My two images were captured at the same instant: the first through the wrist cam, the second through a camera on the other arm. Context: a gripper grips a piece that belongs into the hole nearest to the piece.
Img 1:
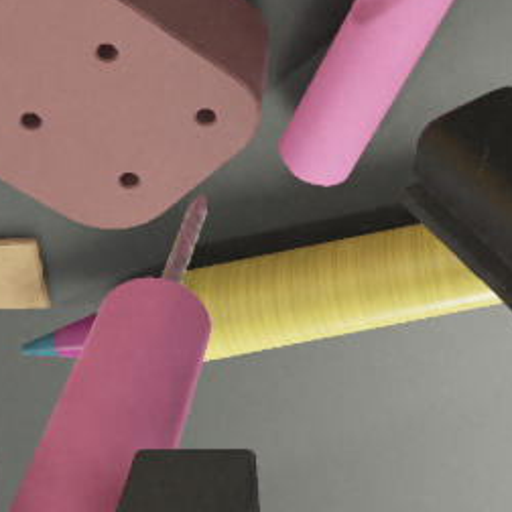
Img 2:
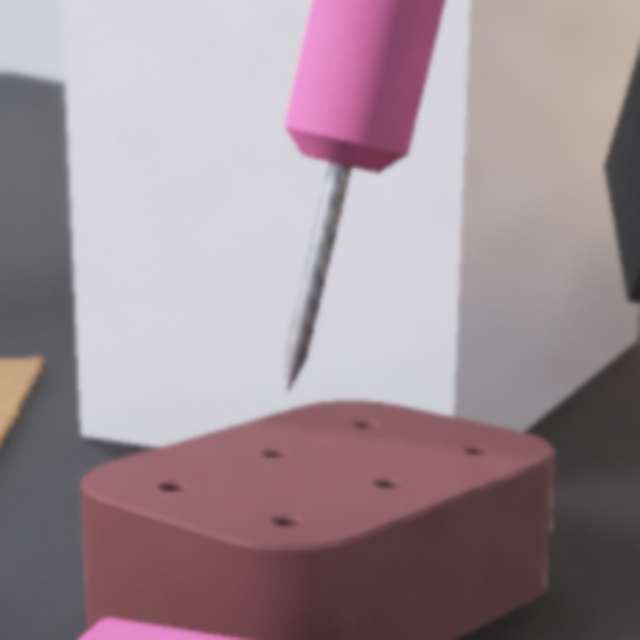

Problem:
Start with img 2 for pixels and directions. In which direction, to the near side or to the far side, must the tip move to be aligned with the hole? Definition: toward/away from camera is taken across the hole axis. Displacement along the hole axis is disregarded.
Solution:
far side
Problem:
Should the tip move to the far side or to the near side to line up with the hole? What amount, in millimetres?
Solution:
far side, 1.4 mm
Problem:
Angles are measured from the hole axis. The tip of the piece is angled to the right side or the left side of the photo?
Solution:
It is angled to the left side.
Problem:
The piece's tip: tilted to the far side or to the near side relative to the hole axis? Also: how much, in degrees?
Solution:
near side, 5°
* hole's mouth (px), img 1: [205, 117]
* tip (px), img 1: [203, 193]
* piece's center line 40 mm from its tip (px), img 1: [95, 484]
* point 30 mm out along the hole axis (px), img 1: [167, 327]
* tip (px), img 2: [287, 391]
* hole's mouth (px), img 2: [286, 520]
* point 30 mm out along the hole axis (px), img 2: [287, 182]
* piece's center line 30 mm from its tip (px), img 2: [370, 37]
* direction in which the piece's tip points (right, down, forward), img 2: [-0.22, 0.95, 0.24]
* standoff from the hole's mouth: 12.4 mm
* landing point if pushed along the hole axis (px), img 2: [287, 525]
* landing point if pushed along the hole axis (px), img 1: [216, 117]
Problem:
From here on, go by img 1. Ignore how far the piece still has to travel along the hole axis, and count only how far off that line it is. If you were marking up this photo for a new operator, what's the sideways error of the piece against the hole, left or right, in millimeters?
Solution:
Right, 1.3 mm
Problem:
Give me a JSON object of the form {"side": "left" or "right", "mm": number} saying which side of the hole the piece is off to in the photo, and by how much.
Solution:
{"side": "right", "mm": 1.3}
